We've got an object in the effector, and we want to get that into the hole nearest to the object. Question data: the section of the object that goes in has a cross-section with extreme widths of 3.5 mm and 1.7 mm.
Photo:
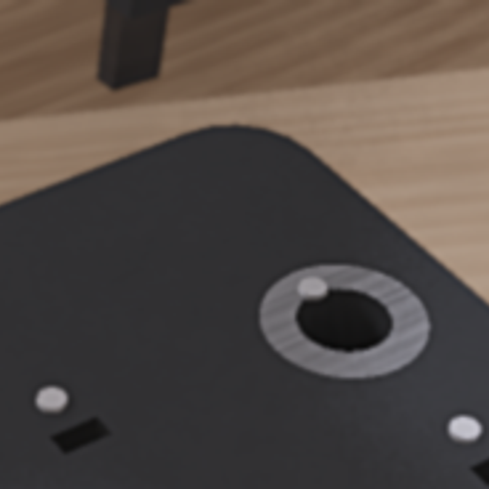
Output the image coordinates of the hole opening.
[80, 435]

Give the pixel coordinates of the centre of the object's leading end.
[127, 79]

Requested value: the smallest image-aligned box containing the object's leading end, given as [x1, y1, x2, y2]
[95, 66, 160, 93]

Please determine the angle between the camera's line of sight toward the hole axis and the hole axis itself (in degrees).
45.3°

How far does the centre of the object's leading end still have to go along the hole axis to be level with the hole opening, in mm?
25.3 mm

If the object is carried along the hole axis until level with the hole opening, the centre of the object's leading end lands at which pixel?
[106, 397]

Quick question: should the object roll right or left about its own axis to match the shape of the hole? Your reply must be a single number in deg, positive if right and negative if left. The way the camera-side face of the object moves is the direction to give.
-3.8

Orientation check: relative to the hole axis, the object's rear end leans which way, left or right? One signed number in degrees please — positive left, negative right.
-3.7

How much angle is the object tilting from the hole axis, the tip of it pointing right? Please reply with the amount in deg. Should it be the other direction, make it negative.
-3.7

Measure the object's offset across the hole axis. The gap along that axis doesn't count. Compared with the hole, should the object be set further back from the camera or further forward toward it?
Further forward

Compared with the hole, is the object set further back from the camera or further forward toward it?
Further back

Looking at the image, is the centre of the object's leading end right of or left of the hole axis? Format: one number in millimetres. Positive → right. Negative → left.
1.6

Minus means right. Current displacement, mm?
-1.6 mm

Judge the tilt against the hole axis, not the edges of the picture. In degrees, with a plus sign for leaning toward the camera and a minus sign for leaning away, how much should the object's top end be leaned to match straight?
+6.1°
